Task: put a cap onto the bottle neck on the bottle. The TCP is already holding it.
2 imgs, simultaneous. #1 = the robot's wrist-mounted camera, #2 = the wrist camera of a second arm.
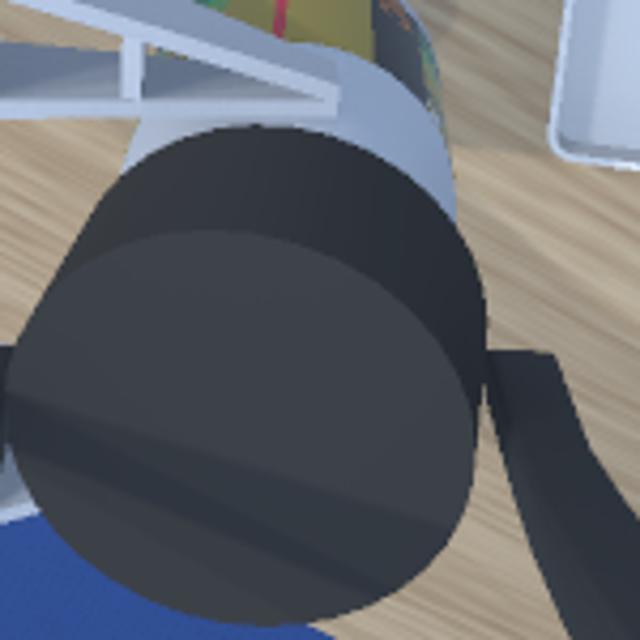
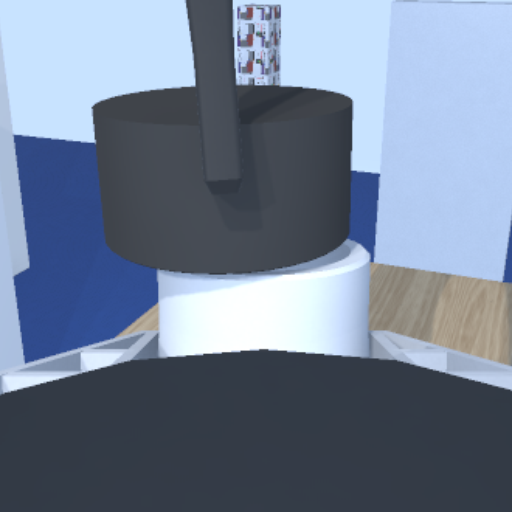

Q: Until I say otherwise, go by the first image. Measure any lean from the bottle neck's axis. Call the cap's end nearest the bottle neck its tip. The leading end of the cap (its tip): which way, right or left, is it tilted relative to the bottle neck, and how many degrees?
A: Right, 7°
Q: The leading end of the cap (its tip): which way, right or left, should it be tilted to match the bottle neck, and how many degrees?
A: Left, 7°
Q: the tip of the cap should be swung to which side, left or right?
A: left
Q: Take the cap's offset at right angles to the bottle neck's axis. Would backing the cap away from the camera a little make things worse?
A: No
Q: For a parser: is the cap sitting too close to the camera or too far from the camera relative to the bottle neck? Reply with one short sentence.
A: It is too close to the camera.
